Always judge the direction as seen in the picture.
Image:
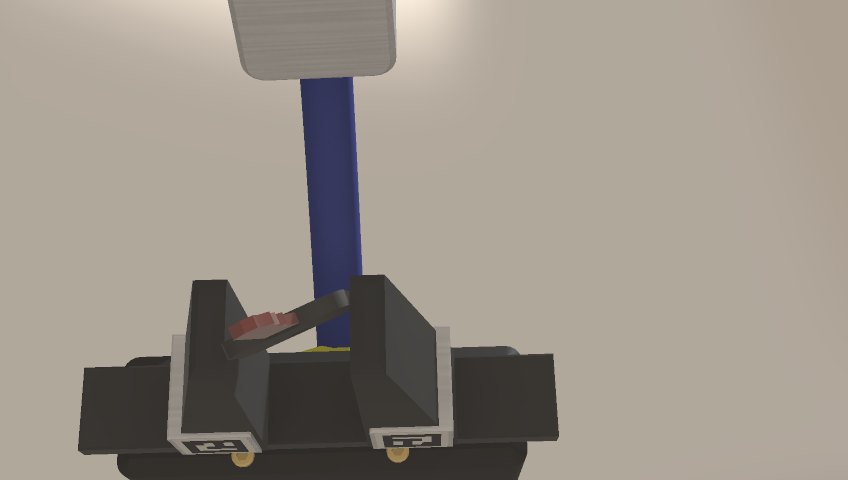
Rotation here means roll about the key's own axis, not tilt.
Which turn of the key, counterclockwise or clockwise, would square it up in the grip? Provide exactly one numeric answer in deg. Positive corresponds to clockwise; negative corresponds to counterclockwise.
22.7

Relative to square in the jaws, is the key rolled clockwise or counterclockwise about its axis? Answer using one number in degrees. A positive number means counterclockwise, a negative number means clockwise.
22.7
